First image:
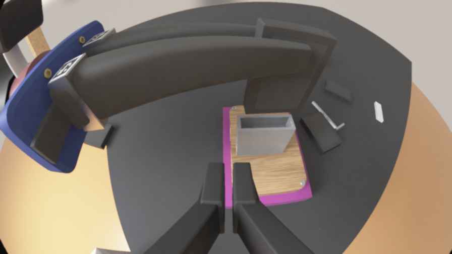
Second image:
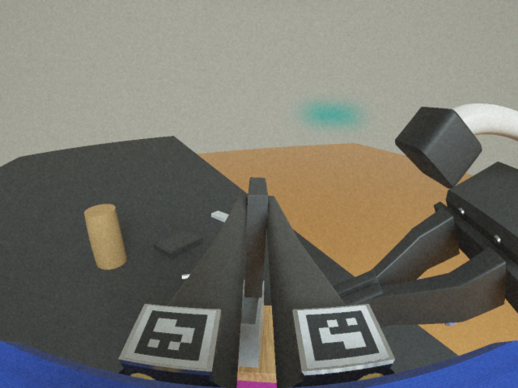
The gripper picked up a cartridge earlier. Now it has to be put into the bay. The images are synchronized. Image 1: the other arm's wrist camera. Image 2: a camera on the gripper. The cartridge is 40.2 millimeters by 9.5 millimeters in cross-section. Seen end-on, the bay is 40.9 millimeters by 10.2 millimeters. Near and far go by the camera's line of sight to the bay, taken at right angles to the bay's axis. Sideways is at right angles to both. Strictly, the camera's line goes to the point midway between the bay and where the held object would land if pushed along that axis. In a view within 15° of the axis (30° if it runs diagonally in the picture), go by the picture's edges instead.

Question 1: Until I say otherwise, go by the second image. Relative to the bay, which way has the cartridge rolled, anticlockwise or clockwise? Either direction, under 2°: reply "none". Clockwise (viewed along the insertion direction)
anticlockwise
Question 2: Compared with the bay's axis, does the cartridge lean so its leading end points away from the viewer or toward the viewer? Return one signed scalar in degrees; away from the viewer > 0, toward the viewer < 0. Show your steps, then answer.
Leading end at (253, 278)
50 mm back along its center line: (257, 200)
If it were straight, that would be at (252, 202)
The difference has a component of 2.0 px away from the viewer
At about 0.66 px/mm, that's 2.0 / 0.66 = 3.0 mm
Its back end leans asin(3.0 / 50) = 3° that way, so its leading end points toward the viewer
=> -3
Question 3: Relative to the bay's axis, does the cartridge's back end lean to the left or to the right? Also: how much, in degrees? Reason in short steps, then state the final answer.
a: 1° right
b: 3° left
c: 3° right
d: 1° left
Leading end at (253, 278)
50 mm back along its center line: (257, 200)
If it were straight, that would be at (252, 202)
The difference has a component of 4.4 px to the right
At about 1.87 px/mm, that's 4.4 / 1.87 = 2.4 mm
Its back end leans asin(2.4 / 50) = 3° that way, so its leading end points to the left
=> c
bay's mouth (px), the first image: (266, 122)
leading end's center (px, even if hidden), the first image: (272, 108)
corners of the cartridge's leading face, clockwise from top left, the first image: (243, 104), (294, 103), (298, 111), (246, 114)
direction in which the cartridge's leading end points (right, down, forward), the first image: [-0.06, 0.57, 0.82]
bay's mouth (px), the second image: (250, 301)
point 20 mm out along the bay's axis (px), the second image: (249, 276)
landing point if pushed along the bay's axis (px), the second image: (253, 301)
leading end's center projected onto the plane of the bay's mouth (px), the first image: (267, 124)
